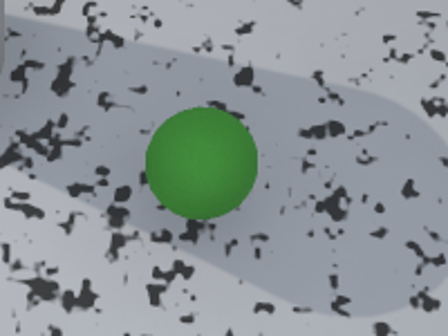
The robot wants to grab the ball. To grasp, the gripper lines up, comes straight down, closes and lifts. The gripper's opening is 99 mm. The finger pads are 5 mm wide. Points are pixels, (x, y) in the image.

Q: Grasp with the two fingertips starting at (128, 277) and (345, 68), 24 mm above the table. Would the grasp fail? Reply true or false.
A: true
